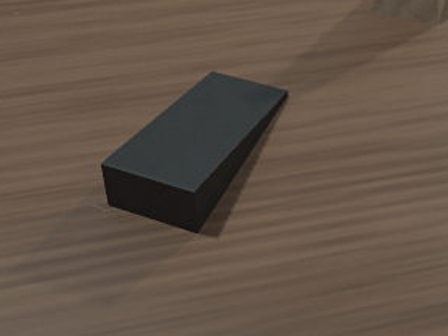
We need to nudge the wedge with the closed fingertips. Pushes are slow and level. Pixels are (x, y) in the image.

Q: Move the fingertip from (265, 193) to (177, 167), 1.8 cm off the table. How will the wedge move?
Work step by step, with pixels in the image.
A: In the image, it goes mostly left.
The center of mass is at (191, 149). Projected to the push's height, it's at (190, 133).
The push's line passes below the center of mass.
Pushing left, below the center of mass, turns it clockwise.
Answer: It slides, and turns clockwise by about 20° (seen from above).
